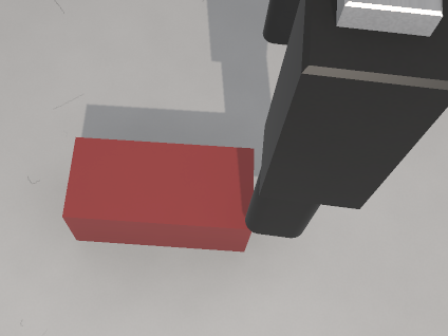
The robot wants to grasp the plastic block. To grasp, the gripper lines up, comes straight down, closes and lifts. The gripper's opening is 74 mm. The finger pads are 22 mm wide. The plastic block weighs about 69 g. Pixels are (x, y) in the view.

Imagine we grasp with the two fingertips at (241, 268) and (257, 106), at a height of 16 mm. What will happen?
It's held firmly, and lifts cleanly.
